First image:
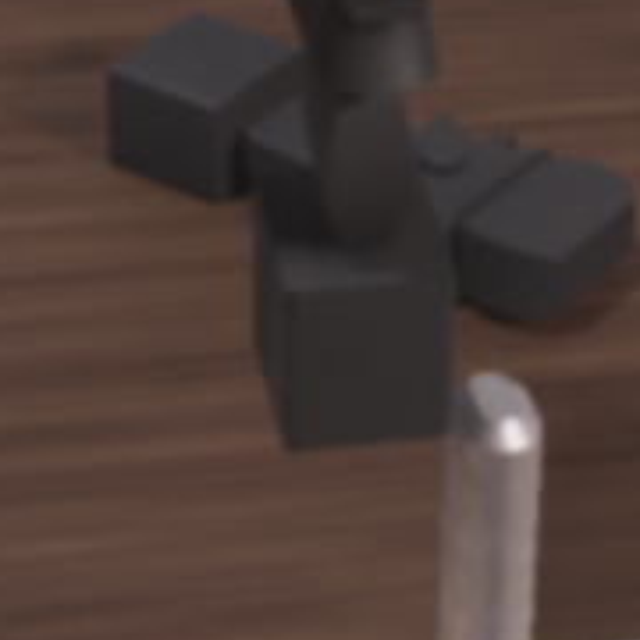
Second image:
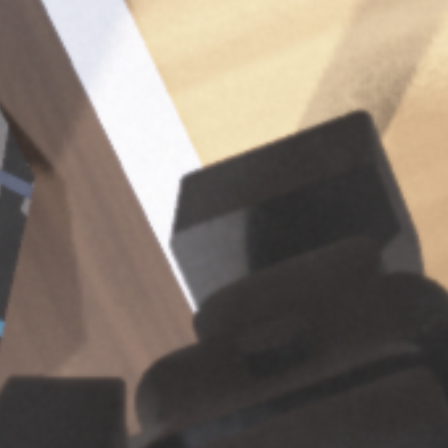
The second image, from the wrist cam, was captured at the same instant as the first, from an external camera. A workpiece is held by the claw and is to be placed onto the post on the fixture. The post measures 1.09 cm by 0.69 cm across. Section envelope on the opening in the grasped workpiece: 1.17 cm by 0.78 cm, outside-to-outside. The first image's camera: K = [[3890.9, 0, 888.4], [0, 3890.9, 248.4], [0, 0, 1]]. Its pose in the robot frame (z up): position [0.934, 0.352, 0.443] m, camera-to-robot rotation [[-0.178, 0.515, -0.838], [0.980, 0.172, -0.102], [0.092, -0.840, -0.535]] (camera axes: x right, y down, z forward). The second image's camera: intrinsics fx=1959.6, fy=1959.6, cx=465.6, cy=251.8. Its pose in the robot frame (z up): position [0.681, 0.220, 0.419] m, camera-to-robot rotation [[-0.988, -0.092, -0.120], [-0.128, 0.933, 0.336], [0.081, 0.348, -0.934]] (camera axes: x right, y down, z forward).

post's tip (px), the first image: (495, 397)
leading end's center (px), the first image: (349, 386)
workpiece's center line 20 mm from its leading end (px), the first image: (354, 183)
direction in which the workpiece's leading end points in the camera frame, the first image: [-0.09, 0.84, 0.54]
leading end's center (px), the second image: (300, 210)
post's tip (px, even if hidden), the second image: (341, 324)
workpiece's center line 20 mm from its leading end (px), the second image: (301, 293)
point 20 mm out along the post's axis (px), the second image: (346, 418)
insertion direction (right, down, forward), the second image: [-0.08, -0.35, 0.93]
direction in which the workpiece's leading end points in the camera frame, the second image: [-0.08, -0.35, 0.93]
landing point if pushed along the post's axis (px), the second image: (300, 203)
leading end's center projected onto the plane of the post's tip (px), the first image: (349, 405)
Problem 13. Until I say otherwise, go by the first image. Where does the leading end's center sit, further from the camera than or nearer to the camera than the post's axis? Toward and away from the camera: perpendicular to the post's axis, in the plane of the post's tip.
nearer
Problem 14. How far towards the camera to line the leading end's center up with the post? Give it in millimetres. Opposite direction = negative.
-1.8
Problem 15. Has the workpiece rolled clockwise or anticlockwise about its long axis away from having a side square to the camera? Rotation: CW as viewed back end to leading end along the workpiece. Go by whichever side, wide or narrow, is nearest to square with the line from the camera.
anticlockwise
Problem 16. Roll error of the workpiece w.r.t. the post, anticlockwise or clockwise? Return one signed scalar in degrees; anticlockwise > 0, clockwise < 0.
-2
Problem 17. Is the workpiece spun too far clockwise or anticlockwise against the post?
clockwise
